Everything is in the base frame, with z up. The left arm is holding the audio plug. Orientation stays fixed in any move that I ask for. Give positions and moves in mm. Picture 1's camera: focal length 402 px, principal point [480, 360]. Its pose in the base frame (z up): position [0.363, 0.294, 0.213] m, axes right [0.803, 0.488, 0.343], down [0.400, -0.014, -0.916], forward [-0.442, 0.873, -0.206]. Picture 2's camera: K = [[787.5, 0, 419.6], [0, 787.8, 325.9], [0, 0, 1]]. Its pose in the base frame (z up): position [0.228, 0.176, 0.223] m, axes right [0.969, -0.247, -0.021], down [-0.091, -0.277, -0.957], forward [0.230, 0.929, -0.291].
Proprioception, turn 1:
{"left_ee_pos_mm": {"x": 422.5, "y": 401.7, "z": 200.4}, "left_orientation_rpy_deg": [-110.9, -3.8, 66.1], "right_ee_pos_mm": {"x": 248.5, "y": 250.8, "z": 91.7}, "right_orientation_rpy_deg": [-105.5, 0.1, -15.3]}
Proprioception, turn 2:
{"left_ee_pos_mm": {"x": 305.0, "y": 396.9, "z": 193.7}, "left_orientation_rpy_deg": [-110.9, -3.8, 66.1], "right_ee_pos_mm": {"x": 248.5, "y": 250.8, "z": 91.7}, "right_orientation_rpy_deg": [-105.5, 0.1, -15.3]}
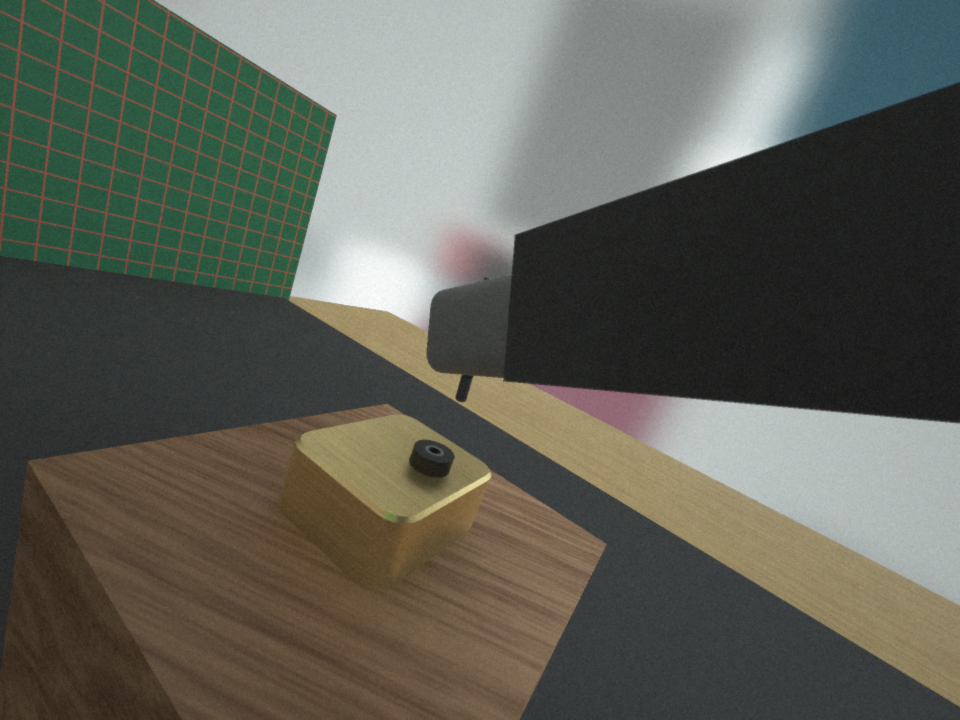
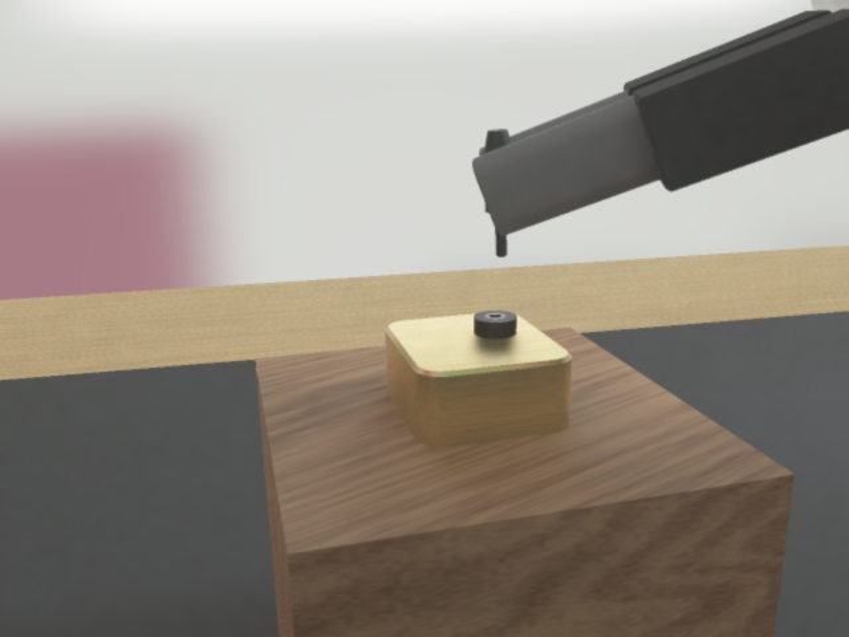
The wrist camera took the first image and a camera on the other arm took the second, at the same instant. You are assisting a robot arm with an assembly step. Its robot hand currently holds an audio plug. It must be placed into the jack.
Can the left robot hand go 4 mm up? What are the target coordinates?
{"x": 305.0, "y": 396.9, "z": 197.7}
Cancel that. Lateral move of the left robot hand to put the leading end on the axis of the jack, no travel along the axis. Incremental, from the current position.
{"x": -2.1, "y": -0.5, "z": 0.0}
